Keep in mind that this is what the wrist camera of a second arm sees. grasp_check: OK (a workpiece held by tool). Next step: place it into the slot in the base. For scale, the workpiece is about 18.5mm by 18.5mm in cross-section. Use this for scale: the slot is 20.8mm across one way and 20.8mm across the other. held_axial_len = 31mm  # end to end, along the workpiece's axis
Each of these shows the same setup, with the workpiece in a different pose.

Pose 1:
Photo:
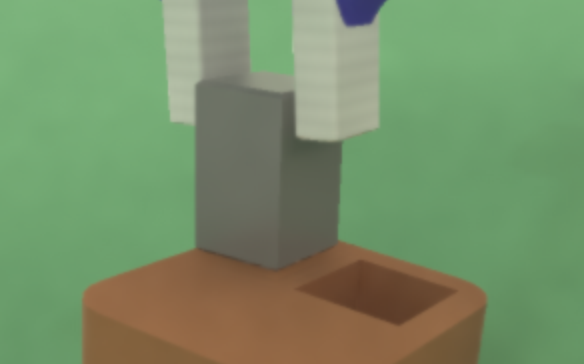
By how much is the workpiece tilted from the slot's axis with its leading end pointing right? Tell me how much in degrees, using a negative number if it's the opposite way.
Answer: 2.5
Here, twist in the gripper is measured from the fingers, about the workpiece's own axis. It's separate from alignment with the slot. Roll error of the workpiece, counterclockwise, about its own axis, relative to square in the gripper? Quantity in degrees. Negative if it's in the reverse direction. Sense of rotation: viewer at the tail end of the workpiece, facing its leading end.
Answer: -0.8
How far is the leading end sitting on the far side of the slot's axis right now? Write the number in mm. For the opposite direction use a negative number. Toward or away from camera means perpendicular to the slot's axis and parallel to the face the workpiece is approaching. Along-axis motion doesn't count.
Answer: 13.3
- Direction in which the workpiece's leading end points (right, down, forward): [-0.06, 0.95, 0.31]

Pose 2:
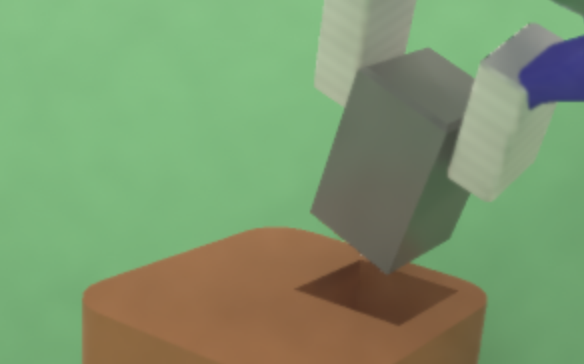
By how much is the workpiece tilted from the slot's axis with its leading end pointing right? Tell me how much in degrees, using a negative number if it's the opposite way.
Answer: -12.4
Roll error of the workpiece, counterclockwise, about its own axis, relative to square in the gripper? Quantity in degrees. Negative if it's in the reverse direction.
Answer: -4.2
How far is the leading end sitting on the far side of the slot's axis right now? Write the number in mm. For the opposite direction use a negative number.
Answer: 9.0
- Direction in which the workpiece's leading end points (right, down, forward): [-0.30, 0.75, 0.59]

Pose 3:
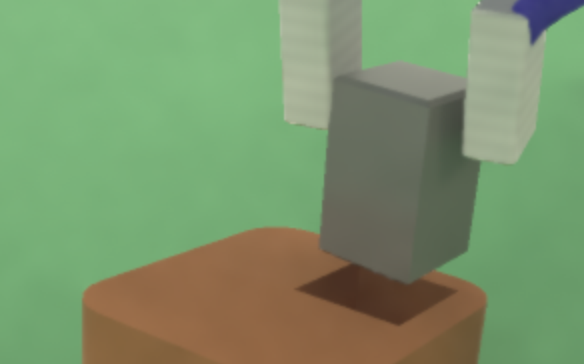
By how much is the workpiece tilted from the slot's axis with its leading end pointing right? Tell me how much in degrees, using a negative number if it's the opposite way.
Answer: 0.3
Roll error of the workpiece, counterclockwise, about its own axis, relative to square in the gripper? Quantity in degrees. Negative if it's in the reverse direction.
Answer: -14.9
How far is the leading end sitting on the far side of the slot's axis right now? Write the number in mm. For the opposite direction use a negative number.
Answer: 2.3
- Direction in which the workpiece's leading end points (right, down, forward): [-0.10, 0.91, 0.41]
